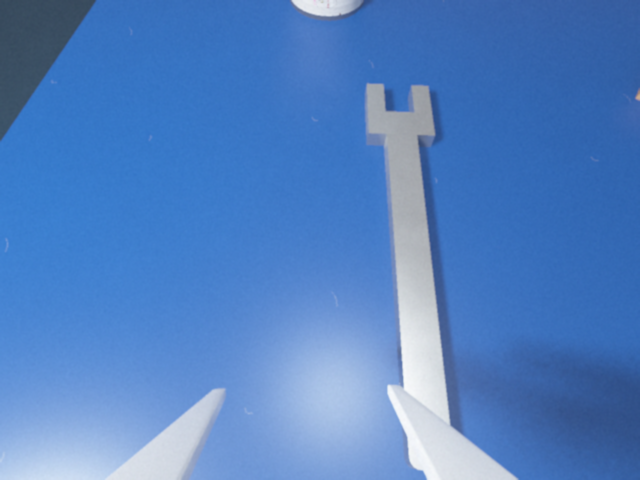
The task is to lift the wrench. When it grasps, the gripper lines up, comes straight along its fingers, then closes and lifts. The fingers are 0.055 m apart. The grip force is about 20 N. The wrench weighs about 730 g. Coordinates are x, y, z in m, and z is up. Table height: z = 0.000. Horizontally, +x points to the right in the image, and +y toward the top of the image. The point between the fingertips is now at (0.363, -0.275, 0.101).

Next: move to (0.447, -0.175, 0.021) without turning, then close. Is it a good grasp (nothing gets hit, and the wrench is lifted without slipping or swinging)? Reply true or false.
false
